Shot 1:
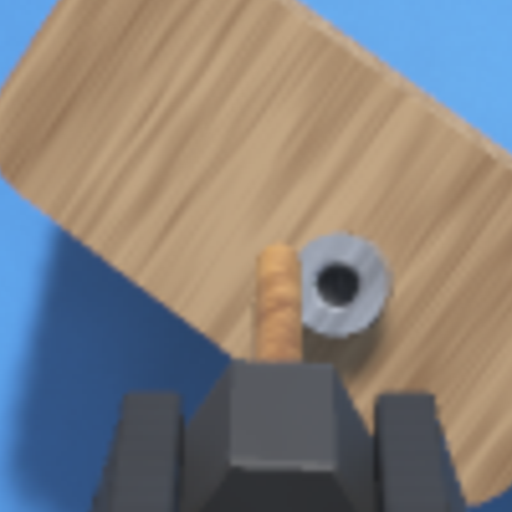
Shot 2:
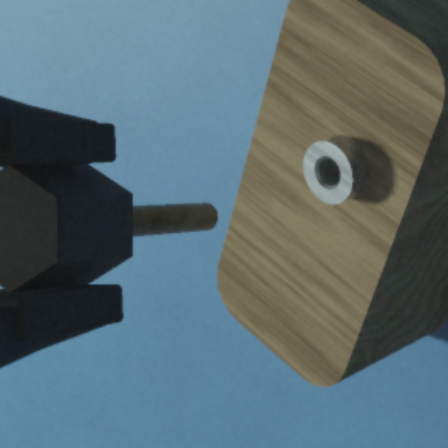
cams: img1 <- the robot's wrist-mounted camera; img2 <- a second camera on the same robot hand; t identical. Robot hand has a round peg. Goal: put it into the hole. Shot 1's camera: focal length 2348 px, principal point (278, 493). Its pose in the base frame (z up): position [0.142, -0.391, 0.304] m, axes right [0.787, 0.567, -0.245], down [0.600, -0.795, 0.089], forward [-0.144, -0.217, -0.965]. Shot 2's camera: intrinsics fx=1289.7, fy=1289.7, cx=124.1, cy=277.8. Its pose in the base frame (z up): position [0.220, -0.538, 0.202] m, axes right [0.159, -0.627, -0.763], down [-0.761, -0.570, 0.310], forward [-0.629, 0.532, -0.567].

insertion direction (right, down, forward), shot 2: [0.76, -0.31, 0.57]
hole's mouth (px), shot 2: (327, 172)
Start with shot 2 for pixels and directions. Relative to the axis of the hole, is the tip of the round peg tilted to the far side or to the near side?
far side
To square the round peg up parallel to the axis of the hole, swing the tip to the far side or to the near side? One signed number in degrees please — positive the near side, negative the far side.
26
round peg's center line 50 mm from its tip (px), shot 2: (44, 226)
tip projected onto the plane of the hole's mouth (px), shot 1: (338, 266)
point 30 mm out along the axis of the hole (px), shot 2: (206, 220)
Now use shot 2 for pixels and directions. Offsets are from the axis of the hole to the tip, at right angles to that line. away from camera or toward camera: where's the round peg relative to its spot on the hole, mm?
away from camera, 2.1 mm
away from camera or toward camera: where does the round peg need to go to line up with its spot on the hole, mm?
toward camera, 2.1 mm
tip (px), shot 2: (205, 216)
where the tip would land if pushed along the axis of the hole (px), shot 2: (318, 172)
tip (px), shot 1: (278, 264)
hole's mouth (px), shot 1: (336, 284)
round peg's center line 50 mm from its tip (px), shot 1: (278, 497)
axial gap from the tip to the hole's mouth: 2.83 cm
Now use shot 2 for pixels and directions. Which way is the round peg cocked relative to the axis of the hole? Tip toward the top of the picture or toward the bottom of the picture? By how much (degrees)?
down, 8 deg
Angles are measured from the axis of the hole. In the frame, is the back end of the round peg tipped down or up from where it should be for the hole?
up
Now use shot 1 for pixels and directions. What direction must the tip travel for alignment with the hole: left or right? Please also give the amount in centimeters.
left, 0.01 cm
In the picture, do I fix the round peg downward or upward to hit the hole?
Fix it downward in the picture.
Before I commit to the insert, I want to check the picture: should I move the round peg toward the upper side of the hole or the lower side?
Move it toward the lower side in the picture.
